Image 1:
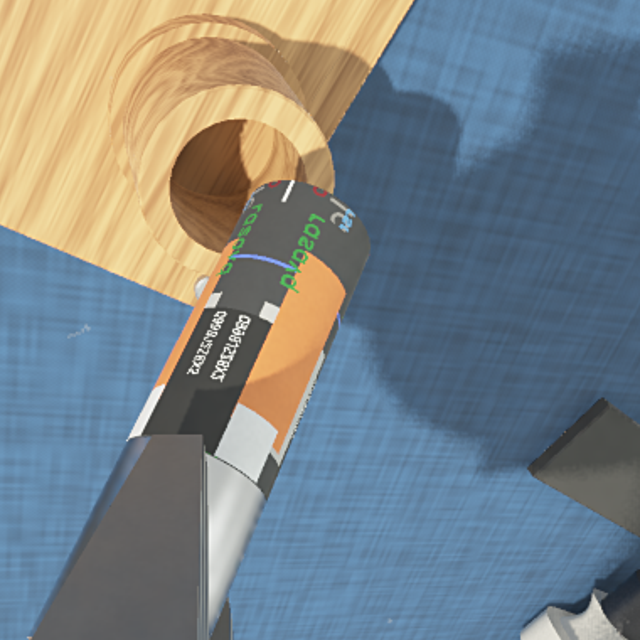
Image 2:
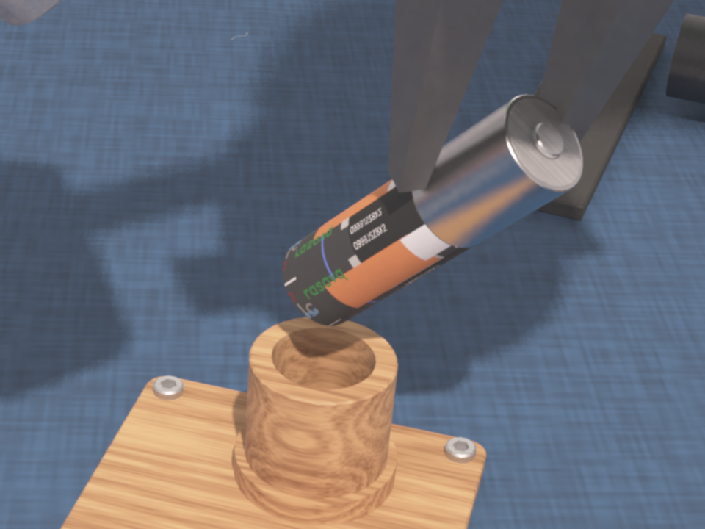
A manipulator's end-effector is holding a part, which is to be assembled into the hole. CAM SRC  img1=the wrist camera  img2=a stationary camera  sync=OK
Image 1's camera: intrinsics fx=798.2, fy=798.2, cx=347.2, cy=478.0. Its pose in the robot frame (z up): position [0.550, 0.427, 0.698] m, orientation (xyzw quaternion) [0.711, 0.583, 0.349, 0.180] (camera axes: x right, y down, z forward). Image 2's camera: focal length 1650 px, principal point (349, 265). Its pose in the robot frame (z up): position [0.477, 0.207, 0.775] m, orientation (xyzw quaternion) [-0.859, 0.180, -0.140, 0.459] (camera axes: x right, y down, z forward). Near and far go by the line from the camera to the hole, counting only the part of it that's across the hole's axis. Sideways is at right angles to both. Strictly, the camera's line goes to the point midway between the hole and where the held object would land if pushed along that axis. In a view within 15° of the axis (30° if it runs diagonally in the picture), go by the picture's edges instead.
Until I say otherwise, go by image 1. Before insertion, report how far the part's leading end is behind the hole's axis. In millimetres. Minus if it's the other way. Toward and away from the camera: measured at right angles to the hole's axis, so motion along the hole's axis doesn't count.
4

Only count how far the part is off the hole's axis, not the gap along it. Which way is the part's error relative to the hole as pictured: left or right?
Right

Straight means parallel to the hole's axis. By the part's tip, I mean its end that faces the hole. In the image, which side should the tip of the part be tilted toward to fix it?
Left

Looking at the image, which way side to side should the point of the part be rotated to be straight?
Left

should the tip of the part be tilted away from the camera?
yes

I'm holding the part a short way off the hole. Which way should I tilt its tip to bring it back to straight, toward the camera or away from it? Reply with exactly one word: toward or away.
away
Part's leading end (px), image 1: (309, 228)
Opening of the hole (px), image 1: (239, 190)
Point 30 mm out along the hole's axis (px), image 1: (286, 291)
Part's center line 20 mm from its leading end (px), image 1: (257, 343)
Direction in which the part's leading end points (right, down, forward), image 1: [0.33, -0.87, 0.37]
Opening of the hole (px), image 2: (323, 357)
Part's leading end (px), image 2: (319, 283)
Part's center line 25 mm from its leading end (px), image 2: (398, 233)
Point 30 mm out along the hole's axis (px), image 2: (334, 228)
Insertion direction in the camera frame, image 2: [-0.08, 0.84, 0.54]
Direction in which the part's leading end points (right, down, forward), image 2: [-0.60, 0.38, 0.70]
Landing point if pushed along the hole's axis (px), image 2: (315, 336)
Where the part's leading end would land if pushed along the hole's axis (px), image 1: (288, 191)

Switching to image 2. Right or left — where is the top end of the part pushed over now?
It is pushed over to the right.

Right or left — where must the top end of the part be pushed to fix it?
It must be pushed to the left.
